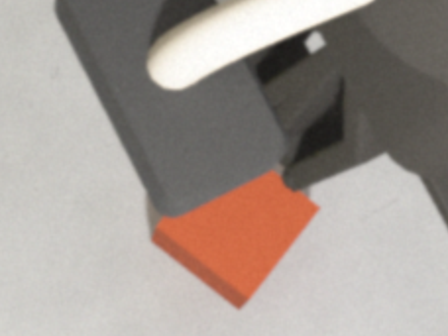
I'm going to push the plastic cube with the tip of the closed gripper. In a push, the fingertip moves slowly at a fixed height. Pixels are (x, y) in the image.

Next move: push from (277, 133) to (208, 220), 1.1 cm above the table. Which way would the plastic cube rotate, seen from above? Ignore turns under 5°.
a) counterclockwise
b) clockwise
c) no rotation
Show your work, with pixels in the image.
In the image, it goes mostly down.
The center of mass is at (233, 225). Projected to the push's height, it's at (230, 229).
The push's line passes left of the center of mass.
Pushing down, left of the center of mass, turns it counterclockwise.
Answer: a
